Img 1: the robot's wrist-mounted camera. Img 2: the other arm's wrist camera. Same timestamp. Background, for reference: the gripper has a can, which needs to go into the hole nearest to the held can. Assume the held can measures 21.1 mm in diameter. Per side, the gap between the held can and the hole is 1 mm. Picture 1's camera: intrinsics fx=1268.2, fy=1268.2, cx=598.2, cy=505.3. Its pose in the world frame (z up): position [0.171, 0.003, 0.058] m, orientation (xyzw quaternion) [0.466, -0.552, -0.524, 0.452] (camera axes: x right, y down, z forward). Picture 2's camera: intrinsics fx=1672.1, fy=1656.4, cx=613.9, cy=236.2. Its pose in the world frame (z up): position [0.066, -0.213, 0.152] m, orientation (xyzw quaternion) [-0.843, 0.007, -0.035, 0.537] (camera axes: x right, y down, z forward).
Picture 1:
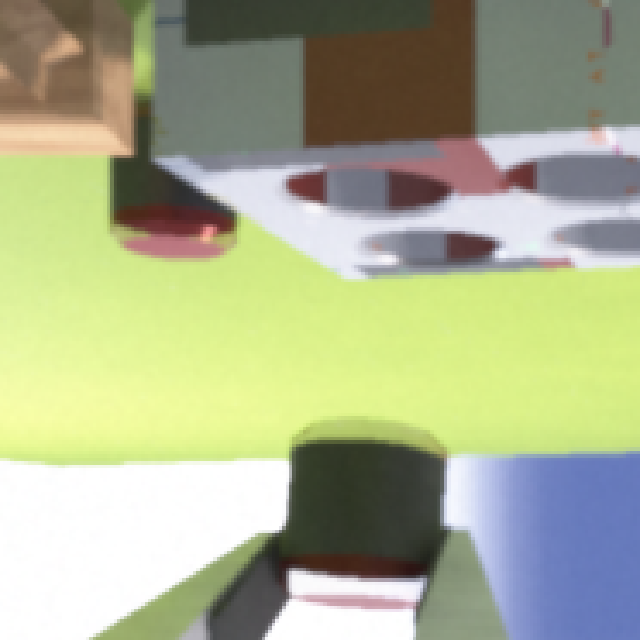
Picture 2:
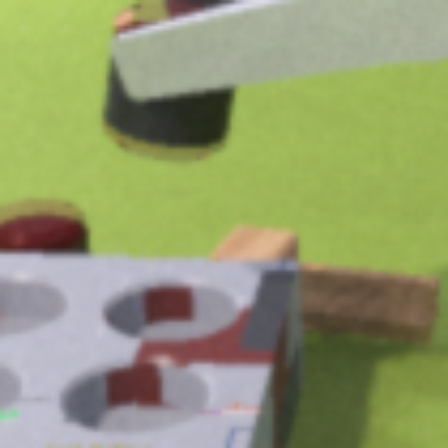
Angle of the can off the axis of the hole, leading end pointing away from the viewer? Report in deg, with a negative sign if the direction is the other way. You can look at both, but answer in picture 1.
9.7
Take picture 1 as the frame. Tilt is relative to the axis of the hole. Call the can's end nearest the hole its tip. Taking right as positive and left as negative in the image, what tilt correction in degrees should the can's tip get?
-4.5°
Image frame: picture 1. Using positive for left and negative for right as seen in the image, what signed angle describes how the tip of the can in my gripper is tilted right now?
-4.5°
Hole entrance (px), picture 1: [368, 195]
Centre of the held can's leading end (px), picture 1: [371, 434]
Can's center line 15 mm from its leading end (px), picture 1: [362, 543]
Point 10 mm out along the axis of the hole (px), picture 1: [369, 267]
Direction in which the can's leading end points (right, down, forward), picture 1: [0.04, -0.97, 0.22]
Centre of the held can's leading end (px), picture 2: [163, 141]
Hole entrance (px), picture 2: [173, 308]
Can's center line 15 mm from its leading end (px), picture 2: [175, 61]
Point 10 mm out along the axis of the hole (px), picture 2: [170, 259]
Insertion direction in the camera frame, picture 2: [-0.05, 0.91, 0.42]
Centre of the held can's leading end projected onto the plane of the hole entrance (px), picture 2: [174, 309]
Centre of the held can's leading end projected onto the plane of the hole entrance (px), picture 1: [370, 194]
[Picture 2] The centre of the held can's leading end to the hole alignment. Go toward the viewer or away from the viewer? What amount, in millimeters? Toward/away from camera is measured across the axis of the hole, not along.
0 mm
